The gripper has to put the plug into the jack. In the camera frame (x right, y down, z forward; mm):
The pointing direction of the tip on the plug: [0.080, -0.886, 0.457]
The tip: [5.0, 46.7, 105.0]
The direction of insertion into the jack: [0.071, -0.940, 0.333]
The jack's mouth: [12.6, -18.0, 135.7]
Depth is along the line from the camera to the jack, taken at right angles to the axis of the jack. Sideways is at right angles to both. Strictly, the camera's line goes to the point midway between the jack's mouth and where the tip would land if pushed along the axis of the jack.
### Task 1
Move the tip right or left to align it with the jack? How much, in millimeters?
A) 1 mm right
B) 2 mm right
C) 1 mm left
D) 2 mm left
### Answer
B
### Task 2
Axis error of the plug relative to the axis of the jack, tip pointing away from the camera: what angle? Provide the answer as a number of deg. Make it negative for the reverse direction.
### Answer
8
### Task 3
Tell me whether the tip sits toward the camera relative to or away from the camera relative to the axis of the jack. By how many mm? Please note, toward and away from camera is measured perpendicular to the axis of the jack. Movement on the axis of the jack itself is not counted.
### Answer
Toward, 7 mm
